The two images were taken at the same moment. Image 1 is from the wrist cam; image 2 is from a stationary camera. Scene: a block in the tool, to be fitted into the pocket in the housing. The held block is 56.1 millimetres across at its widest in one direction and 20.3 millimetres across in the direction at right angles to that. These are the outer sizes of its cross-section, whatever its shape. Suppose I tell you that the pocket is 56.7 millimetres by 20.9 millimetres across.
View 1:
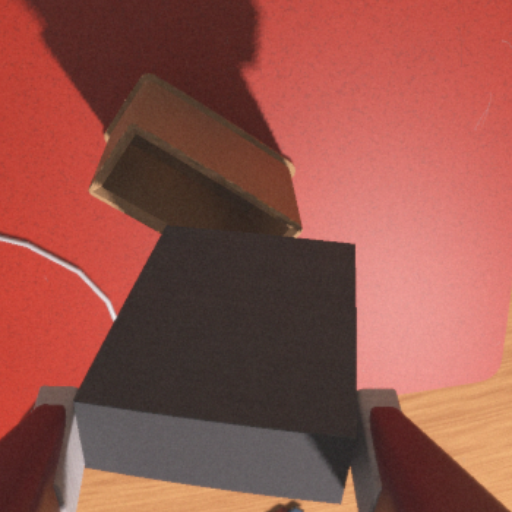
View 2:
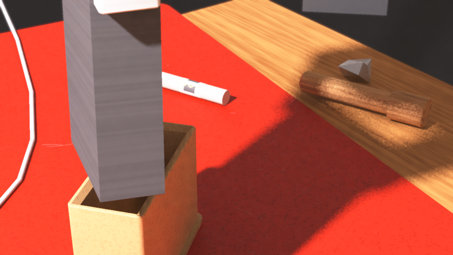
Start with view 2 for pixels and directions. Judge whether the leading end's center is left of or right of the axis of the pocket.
left
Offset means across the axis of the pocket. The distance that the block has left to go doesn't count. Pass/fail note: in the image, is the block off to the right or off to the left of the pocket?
Off to the left
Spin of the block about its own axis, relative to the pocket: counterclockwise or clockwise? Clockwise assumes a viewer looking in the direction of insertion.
counterclockwise
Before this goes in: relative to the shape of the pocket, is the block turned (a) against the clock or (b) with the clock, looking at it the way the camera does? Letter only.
a
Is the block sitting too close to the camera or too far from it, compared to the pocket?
Too close
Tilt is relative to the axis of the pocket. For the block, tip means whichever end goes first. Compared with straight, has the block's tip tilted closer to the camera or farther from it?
Closer to the camera.
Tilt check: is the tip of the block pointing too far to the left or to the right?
left
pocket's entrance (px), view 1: (196, 209)
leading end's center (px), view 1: (258, 263)
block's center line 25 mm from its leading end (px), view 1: (246, 309)
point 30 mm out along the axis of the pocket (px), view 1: (193, 263)
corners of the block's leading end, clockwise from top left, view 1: (166, 225), (355, 243), (346, 301), (168, 282)
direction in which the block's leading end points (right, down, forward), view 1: [0.17, -0.55, 0.82]
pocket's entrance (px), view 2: (136, 162)
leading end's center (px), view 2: (114, 165)
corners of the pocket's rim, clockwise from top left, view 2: (136, 121), (186, 128), (136, 210), (78, 201)
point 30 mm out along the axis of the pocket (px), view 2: (131, 89)
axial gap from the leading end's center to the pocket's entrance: 1.24 cm
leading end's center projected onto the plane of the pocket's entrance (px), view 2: (116, 195)
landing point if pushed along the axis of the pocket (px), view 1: (256, 242)
